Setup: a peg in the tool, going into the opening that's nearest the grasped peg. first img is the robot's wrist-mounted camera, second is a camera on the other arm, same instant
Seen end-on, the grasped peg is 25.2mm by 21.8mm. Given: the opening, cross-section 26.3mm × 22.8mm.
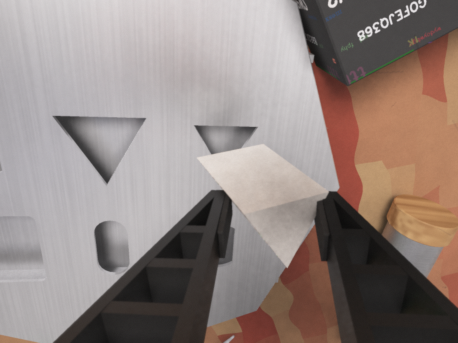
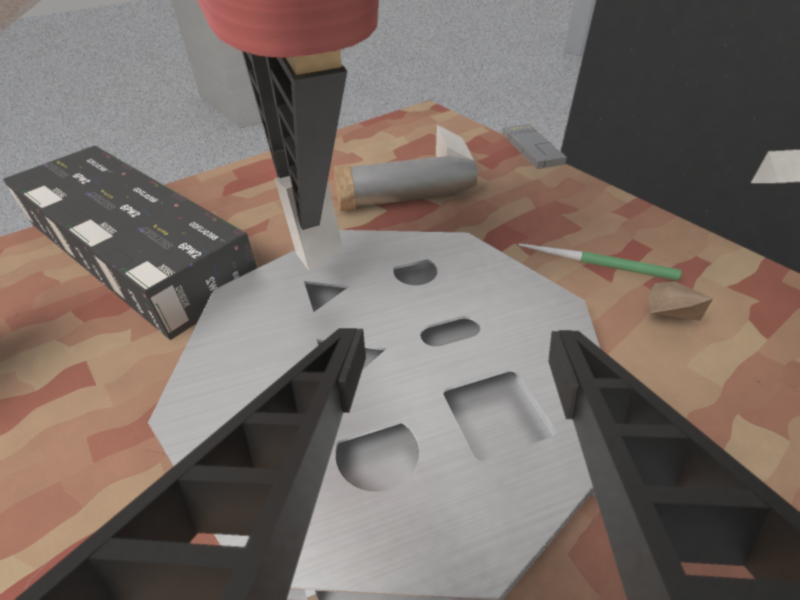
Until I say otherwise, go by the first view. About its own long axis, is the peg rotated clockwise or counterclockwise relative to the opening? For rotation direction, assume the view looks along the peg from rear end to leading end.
Counterclockwise

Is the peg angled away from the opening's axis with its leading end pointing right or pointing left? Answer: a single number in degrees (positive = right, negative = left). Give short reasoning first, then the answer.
Leading end at [232, 169]
30 mm back along its center line: [271, 208]
If it were straight, that would be at [244, 215]
The difference has a component of 27.9 px right
At about 3.46 px/mm, that's 27.9 / 3.46 = 8.1 mm
Its rear end leans asin(8.1 / 30) = 16° that way, so its leading end points left
Answer: -16
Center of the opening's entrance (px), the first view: [225, 143]
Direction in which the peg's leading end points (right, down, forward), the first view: [-0.38, -0.39, 0.84]
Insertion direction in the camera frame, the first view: [-0.12, -0.45, 0.89]
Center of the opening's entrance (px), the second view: [322, 292]
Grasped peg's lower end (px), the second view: [316, 257]
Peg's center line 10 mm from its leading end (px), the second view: [311, 239]
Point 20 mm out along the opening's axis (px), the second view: [317, 263]
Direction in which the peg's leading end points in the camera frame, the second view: [0.15, 0.85, 0.51]
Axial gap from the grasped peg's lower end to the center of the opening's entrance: 24.1 mm
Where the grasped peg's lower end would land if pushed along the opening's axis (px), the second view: [322, 292]
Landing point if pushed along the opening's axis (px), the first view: [225, 143]

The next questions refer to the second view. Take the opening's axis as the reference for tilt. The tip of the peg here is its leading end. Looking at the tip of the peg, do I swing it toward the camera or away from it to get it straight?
Away

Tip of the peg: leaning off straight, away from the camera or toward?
Toward
